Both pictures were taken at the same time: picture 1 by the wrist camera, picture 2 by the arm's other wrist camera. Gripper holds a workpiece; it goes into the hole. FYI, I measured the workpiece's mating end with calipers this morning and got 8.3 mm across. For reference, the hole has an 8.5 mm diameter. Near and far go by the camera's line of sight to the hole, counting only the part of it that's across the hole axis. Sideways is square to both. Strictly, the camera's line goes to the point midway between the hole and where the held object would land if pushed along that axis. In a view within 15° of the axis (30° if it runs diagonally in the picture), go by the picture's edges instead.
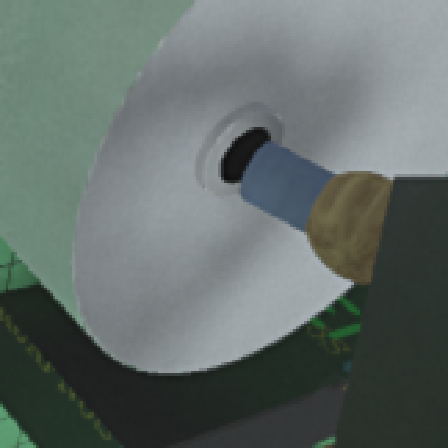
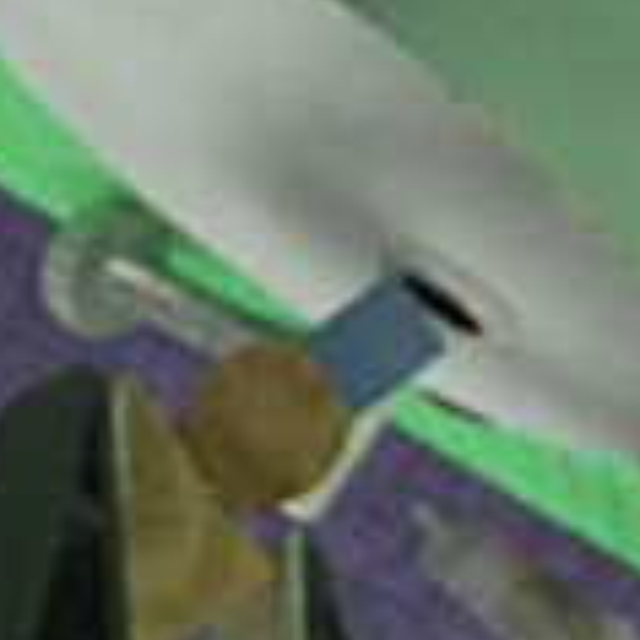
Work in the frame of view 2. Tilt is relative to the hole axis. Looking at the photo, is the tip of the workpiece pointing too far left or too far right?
It's pointing too far right.
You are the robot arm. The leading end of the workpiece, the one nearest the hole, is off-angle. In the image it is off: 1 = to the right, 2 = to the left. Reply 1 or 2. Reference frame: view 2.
1
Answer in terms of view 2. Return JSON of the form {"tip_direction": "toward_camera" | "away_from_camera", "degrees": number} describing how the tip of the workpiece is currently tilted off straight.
{"tip_direction": "toward_camera", "degrees": 8}
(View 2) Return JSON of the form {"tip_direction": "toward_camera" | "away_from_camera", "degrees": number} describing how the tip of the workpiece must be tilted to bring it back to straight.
{"tip_direction": "away_from_camera", "degrees": 8}
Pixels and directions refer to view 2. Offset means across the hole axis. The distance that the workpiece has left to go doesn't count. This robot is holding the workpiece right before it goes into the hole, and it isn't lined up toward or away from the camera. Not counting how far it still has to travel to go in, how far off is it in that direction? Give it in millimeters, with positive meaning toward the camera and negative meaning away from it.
+0.8 mm
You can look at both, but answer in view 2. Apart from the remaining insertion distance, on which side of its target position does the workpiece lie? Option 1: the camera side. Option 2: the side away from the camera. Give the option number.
1
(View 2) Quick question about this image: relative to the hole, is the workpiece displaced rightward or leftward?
It's displaced leftward.
